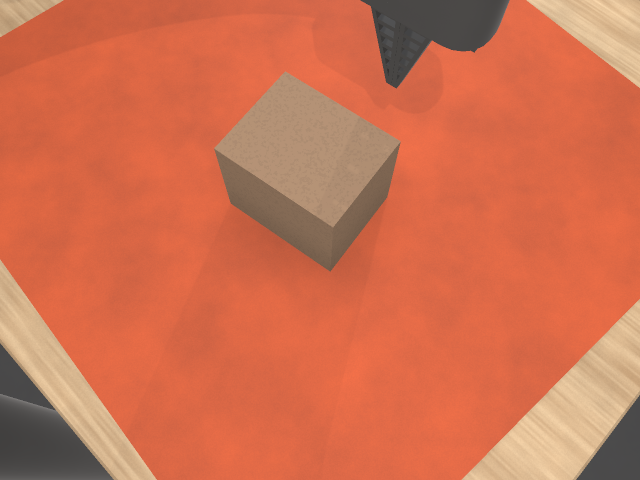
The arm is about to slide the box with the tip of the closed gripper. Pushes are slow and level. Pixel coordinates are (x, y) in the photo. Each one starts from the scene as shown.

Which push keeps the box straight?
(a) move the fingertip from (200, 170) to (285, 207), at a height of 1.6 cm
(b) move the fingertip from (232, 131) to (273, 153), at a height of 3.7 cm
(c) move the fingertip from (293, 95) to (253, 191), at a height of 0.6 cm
(b)
